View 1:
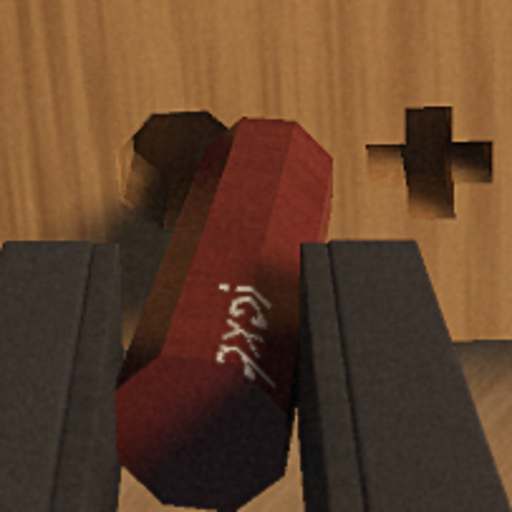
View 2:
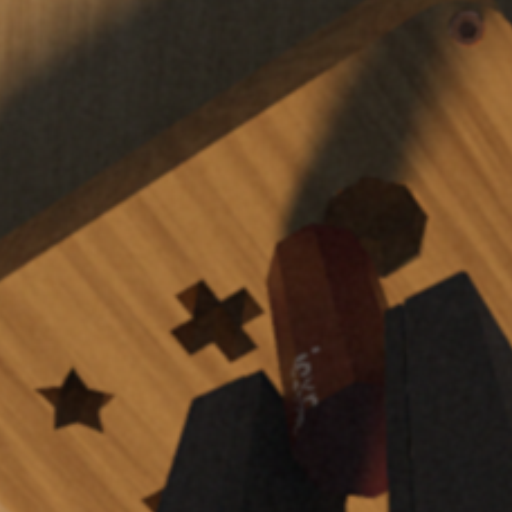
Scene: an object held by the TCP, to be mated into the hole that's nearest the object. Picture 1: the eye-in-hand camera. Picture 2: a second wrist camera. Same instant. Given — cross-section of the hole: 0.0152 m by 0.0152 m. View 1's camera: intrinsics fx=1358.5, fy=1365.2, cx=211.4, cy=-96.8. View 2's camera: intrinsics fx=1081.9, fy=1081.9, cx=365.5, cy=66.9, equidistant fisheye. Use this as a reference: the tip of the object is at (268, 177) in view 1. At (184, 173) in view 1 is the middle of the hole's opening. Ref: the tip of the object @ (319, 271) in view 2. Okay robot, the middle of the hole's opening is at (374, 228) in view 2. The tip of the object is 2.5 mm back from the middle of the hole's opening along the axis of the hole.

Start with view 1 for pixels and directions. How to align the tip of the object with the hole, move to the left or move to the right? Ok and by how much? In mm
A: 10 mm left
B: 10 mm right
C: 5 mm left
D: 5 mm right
A
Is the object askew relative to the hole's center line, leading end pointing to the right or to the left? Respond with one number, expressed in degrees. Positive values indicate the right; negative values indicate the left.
+7
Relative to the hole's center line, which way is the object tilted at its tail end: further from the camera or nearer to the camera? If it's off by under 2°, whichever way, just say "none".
none
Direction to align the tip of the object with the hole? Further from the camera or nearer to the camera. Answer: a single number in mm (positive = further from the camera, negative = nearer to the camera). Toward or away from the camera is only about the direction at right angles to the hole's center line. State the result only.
+2
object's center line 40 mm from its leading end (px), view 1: (210, 388)
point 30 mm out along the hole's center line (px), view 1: (162, 321)
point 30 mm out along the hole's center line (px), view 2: (385, 329)
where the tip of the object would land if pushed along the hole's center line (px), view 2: (319, 263)
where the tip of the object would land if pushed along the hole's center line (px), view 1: (268, 167)
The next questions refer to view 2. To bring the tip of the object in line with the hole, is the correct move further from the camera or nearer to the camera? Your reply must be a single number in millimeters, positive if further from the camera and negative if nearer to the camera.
-6
